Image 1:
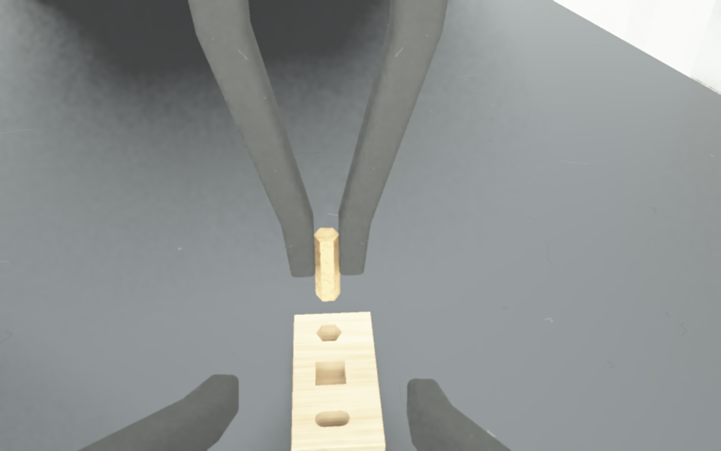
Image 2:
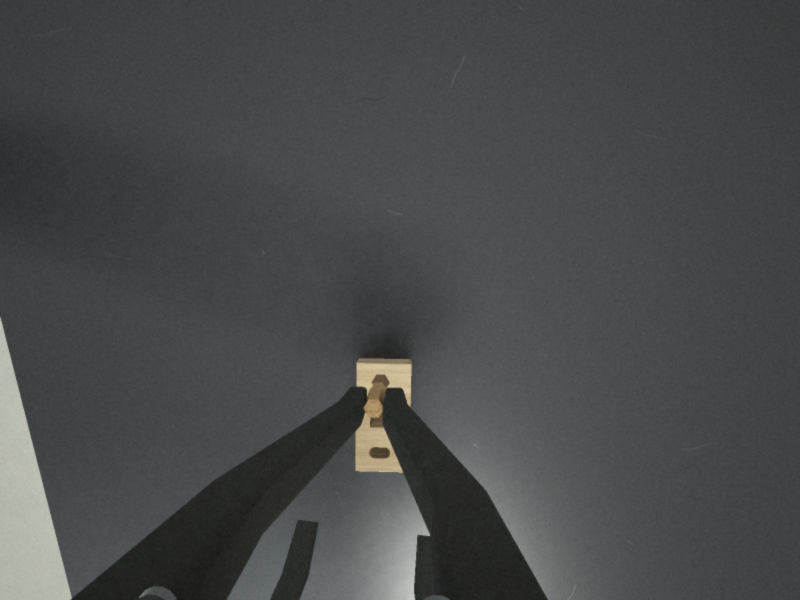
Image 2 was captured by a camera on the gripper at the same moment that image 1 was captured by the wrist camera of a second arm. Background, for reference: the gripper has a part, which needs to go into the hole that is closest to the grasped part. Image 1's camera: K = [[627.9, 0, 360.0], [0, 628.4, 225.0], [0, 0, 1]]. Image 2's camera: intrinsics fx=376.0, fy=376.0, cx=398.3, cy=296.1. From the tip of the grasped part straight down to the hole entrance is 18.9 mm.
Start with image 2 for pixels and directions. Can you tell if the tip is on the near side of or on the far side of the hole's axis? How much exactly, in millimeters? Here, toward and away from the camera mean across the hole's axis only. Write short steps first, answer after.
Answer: Image 2: tip at (378, 390), hole at (380, 382)
Image 1: tip at (328, 293), hole at (329, 332)
Let g be the gap along the axis, d the offset away from image 2's camera, and s the offset to the right in image 2
s ≈ -0.2 mm
In image 2 it looks 3.8 mm out along the axis: 0.27 g + 0.96 d = 3.8
In image 1 it looks 14.0 mm out along the axis: 0.69 g - 0.71 d - 0.16 s = 14.0
Solving: g = 18.9 mm, d = -1.3 mm
Answer: 1.3 mm to the near side
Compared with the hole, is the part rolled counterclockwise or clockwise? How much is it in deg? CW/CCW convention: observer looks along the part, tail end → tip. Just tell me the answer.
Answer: 0 degrees
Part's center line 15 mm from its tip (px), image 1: (327, 261)
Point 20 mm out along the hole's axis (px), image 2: (377, 393)
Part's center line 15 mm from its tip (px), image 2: (375, 399)
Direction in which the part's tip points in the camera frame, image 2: [0.02, -0.04, 1.00]
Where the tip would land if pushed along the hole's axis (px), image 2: (380, 380)
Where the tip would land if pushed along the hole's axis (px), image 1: (329, 330)
